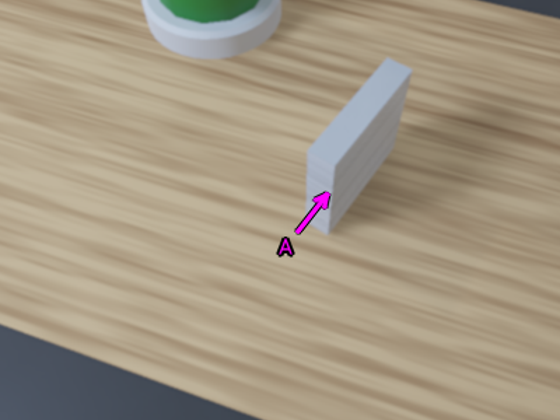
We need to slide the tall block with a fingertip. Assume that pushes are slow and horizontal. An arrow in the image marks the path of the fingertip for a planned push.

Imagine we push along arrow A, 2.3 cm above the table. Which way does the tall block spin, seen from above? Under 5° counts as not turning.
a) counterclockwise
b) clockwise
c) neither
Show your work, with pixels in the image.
The push goes from (297, 231) to (327, 194).
In the image, it goes mostly up.
The center of mass is at (356, 149). Projected to the push's height, it's at (355, 159).
The push's line passes through the center of mass.
Pushing up, through the center of mass, slides it with almost no turn.
Answer: c
